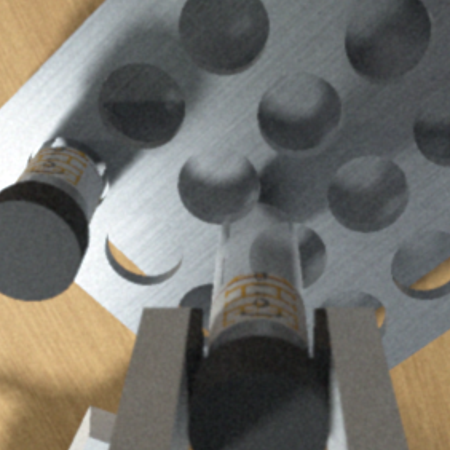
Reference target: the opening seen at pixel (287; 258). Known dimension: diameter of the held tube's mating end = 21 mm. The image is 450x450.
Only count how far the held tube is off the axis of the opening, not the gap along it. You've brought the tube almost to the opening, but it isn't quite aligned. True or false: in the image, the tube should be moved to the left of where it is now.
False

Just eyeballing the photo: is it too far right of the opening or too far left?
It's too far left.

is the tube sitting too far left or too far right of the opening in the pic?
too far left

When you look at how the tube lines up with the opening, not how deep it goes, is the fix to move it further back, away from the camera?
Yes

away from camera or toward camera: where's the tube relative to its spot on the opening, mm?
toward camera, 13.1 mm
